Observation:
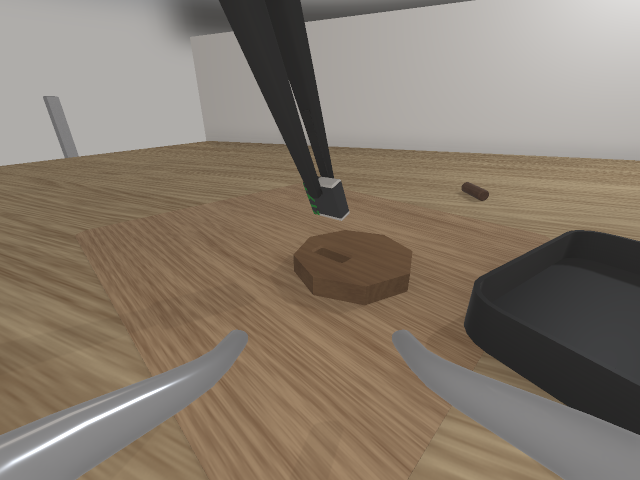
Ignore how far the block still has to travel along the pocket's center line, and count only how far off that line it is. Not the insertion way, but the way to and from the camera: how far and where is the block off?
2.6 mm too close to the camera
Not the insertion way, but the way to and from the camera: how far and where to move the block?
2.6 mm farther from the camera
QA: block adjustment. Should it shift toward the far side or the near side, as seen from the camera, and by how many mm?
Far side, 2.6 mm
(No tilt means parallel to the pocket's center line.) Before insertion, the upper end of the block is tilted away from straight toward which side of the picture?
Left
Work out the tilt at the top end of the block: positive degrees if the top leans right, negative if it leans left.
-15°
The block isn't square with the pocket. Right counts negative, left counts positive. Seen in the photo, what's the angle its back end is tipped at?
15°
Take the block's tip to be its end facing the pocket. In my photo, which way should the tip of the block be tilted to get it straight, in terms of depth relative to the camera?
Toward the camera
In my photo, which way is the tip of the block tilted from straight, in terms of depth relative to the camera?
Away from the camera
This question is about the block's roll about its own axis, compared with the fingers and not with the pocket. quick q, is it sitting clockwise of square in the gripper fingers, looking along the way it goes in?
yes
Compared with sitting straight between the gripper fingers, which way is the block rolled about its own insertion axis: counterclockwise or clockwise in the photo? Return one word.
clockwise
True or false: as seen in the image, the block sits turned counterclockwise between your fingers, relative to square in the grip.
False
